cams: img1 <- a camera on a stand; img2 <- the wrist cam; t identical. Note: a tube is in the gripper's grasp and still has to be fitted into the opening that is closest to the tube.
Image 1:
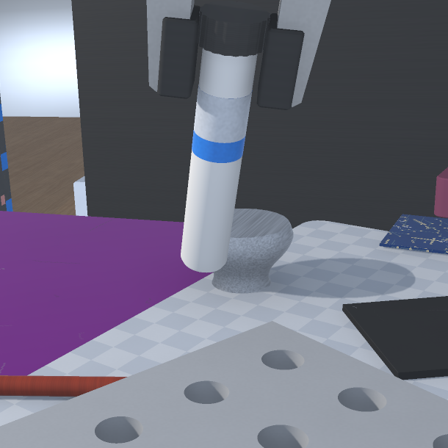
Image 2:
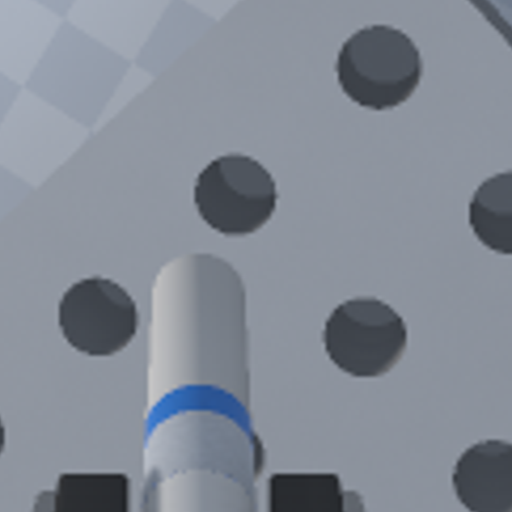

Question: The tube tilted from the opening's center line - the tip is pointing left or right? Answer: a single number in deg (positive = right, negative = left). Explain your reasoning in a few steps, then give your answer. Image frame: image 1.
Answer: Tip at (203, 260)
50 mm back along its center line: (228, 60)
If it were straight, that would be at (197, 45)
The difference has a component of 29.4 px right
At about 4.79 px/mm, that's 29.4 / 4.79 = 6.1 mm
Its back end leans asin(6.1 / 50) = 7° that way, so its tip points left
Answer: -7

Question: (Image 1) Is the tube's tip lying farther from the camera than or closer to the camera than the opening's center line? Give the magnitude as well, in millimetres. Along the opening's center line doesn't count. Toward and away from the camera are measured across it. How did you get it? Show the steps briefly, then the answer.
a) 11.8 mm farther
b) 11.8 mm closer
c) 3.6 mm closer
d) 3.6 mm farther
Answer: Image 1: tip at (203, 260), opening at (206, 392)
Image 2: tip at (198, 289), opening at (235, 195)
Let g be the gap along the axis, d the offset away from image 1's camera, and s the offset to the right in image 1
s ≈ 0.0 mm
In image 1 it looks 30.9 mm out along the axis: 0.86 g + 0.5 d = 30.9
In image 2 it looks 12.0 mm out along the axis: 0.24 g - 0.8 d - 0.55 s = 12.0
Solving: g = 38.0 mm, d = -3.6 mm
Answer: c

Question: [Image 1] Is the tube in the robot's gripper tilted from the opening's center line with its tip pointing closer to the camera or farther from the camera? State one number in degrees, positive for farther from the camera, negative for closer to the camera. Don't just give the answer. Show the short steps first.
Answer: If it were straight, the tube would be seen about 69° from end-on
It's seen about 54° from end-on
Its back end leans 69 - 54 = 15° closer to the camera, so its tip points farther from the camera
Answer: 15
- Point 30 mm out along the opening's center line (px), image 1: (203, 284)
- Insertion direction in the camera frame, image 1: [0.06, 0.94, 0.32]
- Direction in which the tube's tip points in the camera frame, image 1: [-0.05, 0.82, 0.57]
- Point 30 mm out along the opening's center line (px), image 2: (205, 243)
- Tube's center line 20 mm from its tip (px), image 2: (198, 380)
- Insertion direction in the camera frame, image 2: [0.14, -0.13, 0.98]
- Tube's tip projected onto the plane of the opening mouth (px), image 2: (237, 221)
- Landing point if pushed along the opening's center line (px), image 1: (206, 399)
